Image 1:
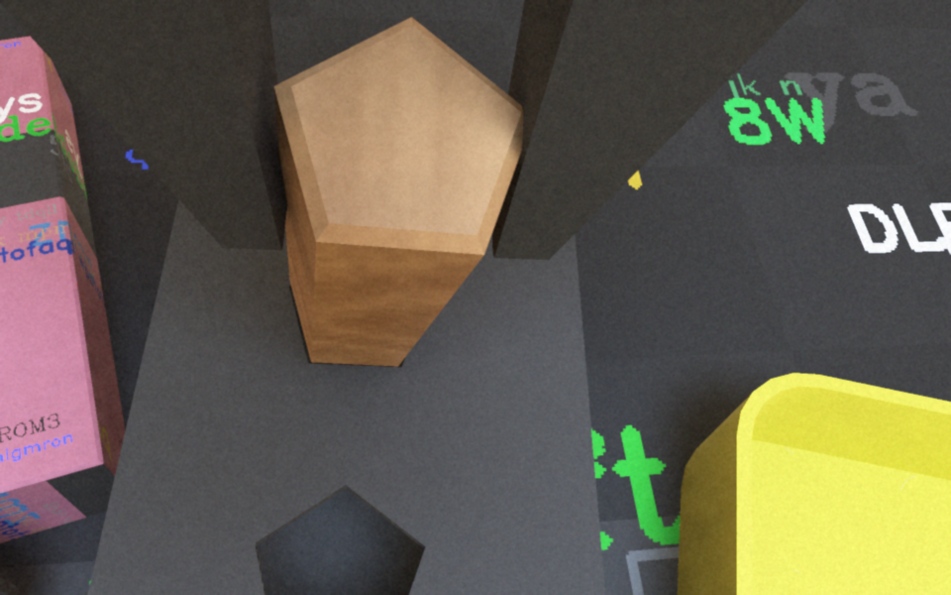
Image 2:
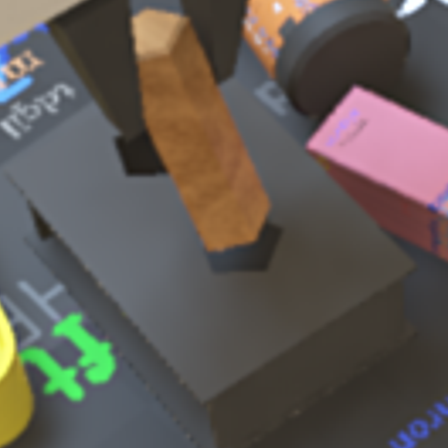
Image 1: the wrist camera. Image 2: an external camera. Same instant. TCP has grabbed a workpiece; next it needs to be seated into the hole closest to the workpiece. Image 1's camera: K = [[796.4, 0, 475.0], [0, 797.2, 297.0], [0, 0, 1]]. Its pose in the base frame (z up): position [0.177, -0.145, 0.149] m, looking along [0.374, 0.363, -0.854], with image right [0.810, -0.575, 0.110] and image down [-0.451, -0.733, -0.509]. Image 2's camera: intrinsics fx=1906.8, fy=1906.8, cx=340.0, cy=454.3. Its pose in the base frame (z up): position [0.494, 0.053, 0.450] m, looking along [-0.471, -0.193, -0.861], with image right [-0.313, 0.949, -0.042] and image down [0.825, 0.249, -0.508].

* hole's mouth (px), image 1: x=359, y=309
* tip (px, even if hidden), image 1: x=357, y=308
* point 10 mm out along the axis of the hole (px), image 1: x=358, y=278
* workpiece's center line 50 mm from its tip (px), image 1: x=388, y=202
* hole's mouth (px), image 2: x=240, y=241
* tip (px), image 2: x=233, y=225
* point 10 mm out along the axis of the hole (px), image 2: x=236, y=219
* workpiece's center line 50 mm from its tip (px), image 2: x=167, y=83
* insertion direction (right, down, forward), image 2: [0.04, 0.51, 0.86]
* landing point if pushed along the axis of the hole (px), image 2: x=235, y=236
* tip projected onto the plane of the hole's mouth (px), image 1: x=358, y=322
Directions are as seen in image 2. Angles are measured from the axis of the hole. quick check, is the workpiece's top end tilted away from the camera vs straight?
yes
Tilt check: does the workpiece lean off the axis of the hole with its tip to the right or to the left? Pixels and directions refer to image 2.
right
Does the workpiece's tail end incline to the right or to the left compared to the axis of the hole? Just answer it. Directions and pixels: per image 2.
left
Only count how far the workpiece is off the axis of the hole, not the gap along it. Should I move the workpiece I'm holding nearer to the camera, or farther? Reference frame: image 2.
I should move it nearer.
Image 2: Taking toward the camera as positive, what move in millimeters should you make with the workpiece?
2.0 mm
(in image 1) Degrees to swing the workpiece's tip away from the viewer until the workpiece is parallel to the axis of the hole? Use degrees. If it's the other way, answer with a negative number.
-18
